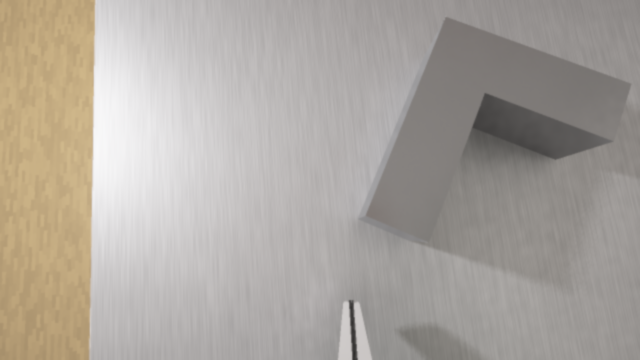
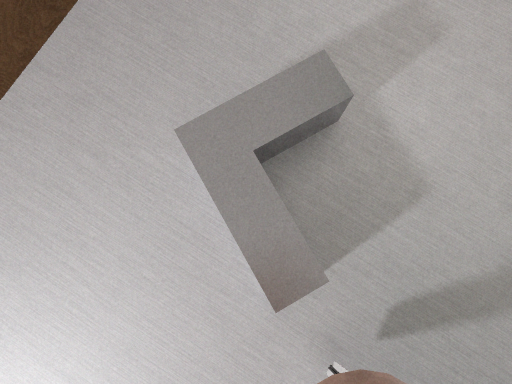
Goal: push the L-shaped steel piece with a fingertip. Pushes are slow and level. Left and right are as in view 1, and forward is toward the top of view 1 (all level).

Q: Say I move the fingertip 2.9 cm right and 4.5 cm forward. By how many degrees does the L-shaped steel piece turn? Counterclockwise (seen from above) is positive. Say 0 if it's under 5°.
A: 0

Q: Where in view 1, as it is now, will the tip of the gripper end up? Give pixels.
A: [414, 202]

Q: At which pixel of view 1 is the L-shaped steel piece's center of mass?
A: [465, 124]
